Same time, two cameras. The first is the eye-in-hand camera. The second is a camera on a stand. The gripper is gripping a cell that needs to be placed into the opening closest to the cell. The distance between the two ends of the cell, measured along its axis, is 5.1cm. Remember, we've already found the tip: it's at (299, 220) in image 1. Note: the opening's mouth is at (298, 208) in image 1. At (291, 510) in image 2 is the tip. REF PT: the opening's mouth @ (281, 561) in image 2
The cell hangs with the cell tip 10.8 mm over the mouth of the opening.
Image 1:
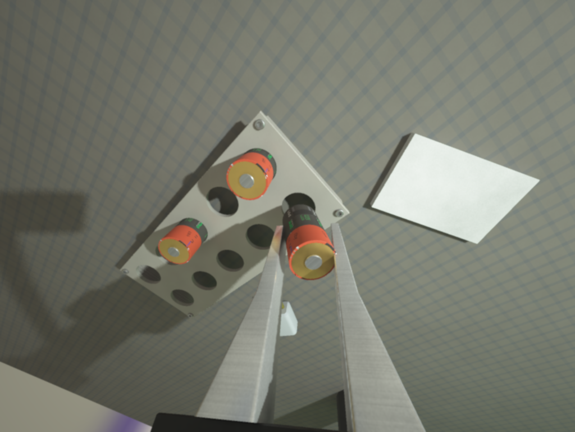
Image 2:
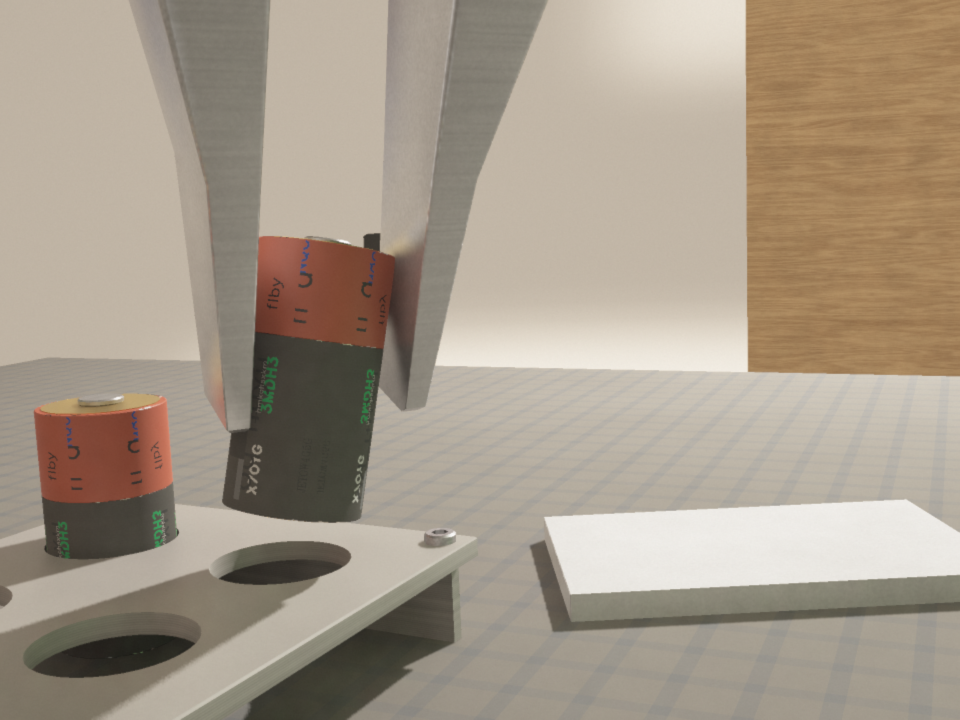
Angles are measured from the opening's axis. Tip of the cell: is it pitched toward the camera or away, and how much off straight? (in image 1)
Away, 5°
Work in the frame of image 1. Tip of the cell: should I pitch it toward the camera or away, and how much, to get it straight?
Toward, 5°
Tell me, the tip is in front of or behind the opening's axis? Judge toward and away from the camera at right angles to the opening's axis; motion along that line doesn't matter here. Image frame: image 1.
behind
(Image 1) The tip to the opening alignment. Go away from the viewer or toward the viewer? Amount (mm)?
4.1 mm toward
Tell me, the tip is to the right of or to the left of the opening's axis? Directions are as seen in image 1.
right
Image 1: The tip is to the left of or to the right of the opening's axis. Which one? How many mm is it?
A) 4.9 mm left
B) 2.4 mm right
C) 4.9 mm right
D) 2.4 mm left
B
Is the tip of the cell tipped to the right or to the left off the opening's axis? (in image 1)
left
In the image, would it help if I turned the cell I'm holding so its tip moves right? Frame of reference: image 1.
Yes
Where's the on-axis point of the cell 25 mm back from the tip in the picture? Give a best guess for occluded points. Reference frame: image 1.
(305, 237)
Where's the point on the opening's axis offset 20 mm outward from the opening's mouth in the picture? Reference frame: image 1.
(296, 221)
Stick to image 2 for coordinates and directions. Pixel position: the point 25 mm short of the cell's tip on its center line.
(309, 378)
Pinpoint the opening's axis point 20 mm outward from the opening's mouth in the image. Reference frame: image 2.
(274, 459)
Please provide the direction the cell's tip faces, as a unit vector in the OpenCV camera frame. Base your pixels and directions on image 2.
[-0.13, 0.99, 0.00]
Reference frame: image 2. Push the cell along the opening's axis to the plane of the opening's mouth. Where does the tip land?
(295, 566)
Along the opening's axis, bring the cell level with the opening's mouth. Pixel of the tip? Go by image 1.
(300, 213)
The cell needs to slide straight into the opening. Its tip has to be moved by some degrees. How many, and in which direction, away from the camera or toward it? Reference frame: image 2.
6 degrees, away from the camera.
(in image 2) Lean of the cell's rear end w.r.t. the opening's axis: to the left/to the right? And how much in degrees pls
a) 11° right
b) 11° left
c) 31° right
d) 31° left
a
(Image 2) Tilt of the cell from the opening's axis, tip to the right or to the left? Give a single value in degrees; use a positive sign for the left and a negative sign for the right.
11
